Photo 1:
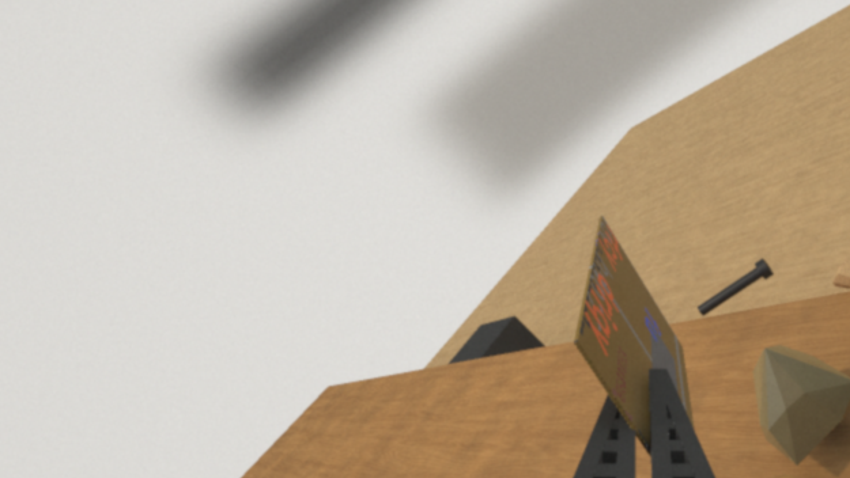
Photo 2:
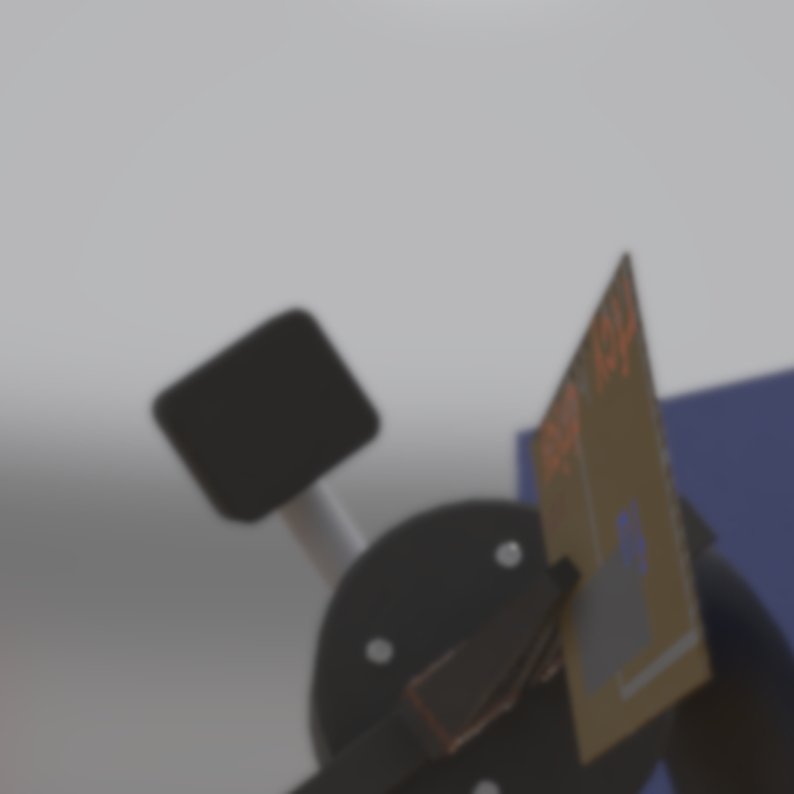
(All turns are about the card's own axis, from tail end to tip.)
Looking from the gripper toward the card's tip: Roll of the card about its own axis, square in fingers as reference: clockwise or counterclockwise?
counterclockwise
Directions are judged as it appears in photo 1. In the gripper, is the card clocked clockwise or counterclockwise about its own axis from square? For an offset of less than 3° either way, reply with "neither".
counterclockwise
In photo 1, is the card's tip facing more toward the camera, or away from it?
away
